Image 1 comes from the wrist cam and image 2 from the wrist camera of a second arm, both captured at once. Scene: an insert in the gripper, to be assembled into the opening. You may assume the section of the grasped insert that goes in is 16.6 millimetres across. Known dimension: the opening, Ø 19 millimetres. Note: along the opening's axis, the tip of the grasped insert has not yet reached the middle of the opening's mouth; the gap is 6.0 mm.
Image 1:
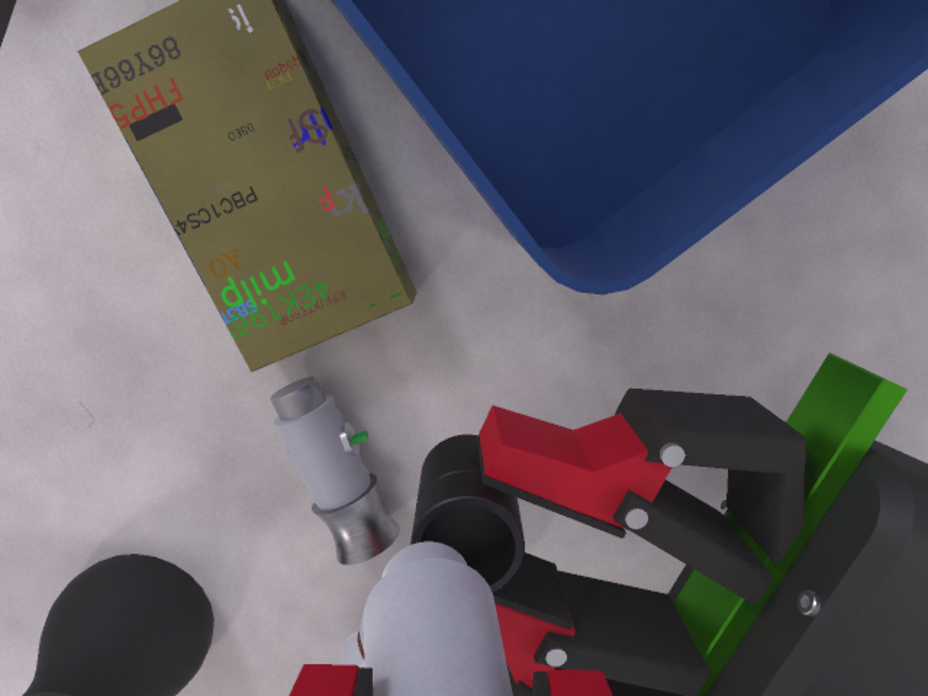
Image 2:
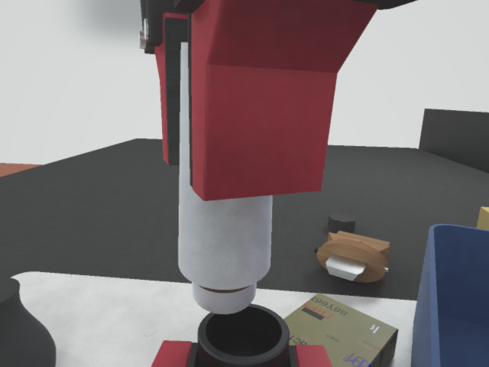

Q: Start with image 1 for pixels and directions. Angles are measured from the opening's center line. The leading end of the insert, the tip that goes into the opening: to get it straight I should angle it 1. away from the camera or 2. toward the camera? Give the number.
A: 1
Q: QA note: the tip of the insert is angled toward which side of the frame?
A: Left
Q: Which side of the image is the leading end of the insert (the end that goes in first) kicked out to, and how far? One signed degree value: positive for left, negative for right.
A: 8°
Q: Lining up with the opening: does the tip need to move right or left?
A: right
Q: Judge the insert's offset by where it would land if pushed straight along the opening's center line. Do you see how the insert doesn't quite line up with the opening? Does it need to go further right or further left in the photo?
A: It needs to go further right.
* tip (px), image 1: (425, 577)
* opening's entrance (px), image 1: (467, 549)
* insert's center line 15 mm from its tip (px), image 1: (432, 634)
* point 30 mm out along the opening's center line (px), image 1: (468, 660)
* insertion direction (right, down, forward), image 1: [0.00, -0.26, 0.97]
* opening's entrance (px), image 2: (243, 328)
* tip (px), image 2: (224, 292)
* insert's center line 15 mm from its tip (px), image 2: (225, 242)
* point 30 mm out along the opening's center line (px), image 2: (246, 213)
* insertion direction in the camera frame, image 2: [-0.02, 0.97, 0.23]
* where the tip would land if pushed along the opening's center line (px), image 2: (223, 312)
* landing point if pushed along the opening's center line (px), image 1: (427, 559)
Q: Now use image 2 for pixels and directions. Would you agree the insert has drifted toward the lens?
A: No
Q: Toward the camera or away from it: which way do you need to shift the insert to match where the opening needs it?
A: Toward
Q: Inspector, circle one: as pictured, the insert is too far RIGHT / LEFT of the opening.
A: Left
